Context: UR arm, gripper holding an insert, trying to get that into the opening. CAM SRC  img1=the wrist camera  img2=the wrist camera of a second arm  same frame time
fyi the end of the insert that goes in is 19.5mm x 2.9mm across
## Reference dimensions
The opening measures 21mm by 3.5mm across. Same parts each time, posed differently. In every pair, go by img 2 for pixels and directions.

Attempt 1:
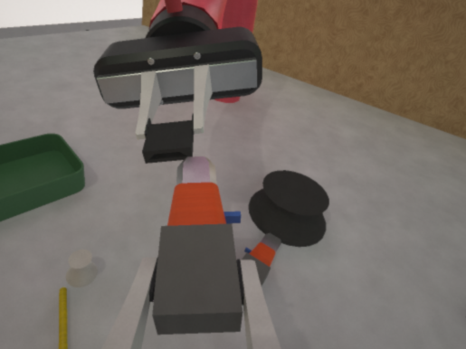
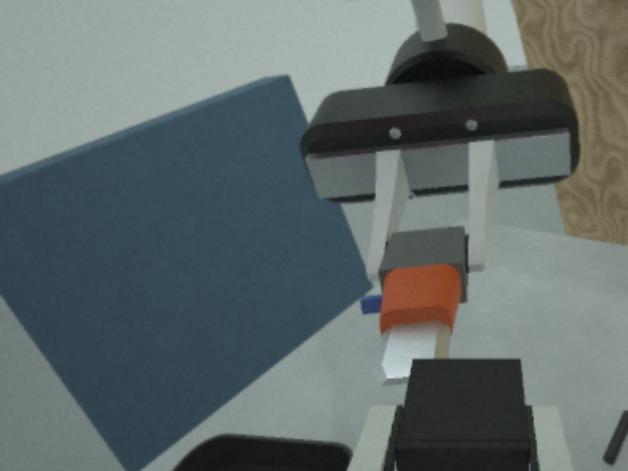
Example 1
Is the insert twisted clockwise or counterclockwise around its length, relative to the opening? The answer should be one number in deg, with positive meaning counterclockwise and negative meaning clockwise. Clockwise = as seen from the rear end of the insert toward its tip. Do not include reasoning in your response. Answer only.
-6
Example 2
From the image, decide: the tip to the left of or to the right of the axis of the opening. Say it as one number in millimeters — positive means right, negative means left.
-14.3
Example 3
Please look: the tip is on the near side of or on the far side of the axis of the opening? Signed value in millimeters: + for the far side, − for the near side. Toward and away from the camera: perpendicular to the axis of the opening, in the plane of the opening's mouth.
4.8
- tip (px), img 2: [406, 380]
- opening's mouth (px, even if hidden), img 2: [467, 372]
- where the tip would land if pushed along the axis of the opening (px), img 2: [405, 382]

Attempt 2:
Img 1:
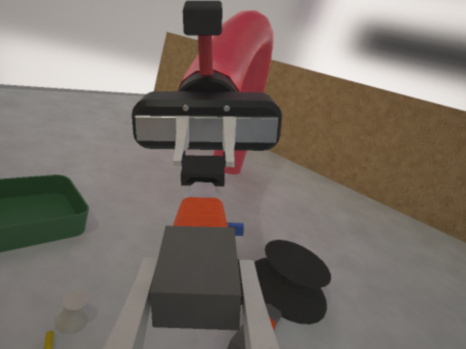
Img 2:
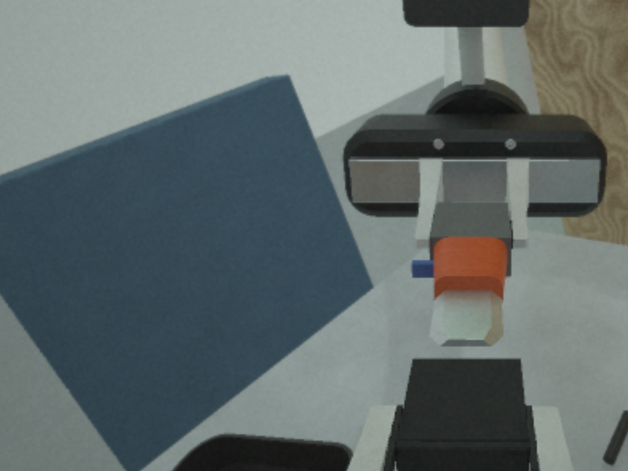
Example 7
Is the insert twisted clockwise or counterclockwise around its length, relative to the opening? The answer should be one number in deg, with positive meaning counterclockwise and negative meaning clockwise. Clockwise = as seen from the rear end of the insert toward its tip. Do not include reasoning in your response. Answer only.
0
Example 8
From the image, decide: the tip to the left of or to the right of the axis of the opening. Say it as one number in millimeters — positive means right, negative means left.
-0.7
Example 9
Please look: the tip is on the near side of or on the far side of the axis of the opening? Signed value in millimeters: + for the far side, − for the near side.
-2.1
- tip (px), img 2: [465, 343]
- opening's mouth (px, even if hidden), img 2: [467, 372]
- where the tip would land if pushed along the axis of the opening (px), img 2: [464, 365]

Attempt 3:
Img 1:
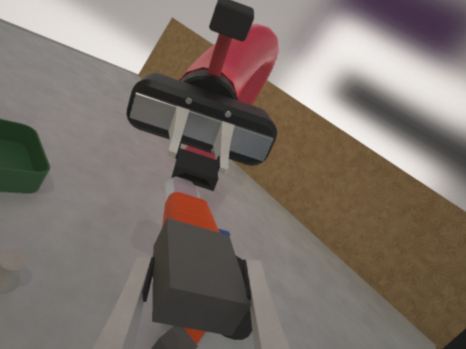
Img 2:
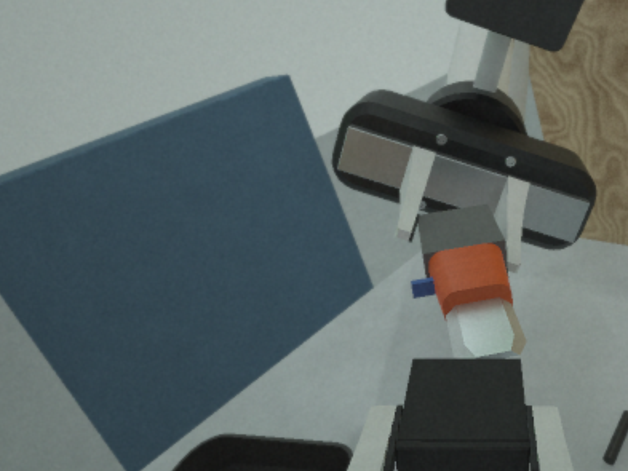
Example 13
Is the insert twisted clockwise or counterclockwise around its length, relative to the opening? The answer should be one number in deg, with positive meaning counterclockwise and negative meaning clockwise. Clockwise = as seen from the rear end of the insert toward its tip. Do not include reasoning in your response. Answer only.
-6
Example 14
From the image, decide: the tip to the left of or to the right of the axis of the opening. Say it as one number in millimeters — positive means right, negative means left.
6.5
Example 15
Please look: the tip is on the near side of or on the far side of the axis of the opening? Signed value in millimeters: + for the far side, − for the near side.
0.0
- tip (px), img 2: [493, 357]
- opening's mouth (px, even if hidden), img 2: [467, 372]
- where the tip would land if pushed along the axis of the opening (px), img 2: [494, 373]

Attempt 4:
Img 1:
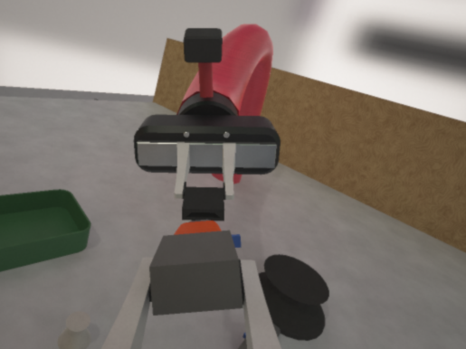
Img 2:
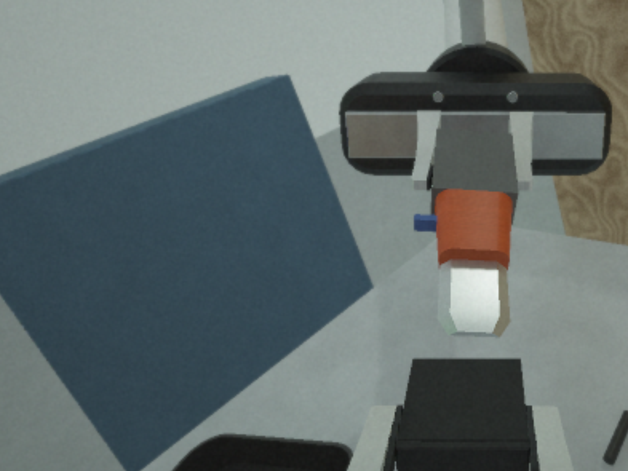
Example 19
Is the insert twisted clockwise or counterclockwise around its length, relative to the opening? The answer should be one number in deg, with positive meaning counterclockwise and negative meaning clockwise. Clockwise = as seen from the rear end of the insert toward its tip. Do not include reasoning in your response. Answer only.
5
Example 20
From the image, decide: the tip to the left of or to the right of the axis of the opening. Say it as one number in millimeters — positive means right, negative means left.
1.5
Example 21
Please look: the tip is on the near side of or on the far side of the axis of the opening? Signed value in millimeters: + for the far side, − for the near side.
-3.1
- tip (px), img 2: [474, 334]
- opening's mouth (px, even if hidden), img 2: [467, 372]
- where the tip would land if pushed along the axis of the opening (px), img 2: [473, 362]

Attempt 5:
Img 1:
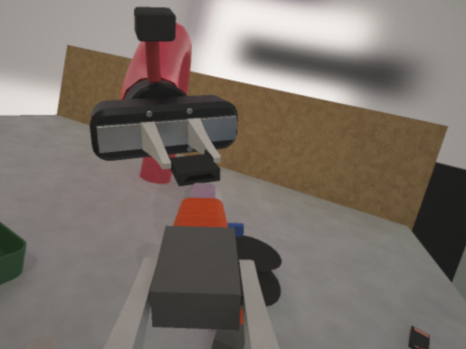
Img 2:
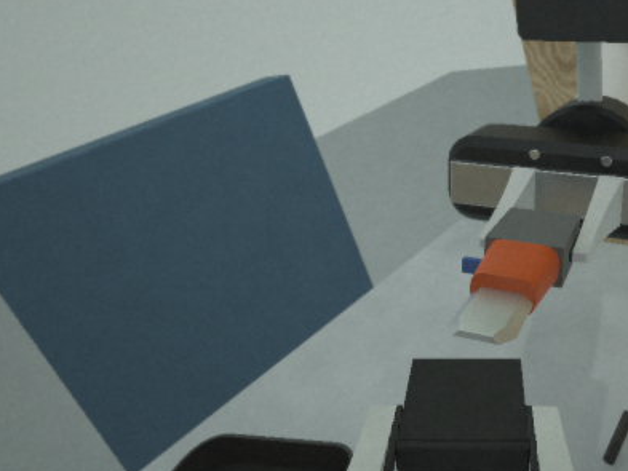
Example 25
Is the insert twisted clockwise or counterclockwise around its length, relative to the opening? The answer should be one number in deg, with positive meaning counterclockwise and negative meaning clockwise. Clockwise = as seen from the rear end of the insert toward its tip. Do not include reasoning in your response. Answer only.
0
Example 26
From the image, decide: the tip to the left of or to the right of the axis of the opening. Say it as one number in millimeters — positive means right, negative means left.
1.7
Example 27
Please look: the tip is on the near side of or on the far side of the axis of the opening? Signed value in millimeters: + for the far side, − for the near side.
-1.5
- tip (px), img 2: [475, 336]
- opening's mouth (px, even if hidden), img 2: [467, 372]
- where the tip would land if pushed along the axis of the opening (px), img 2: [474, 367]
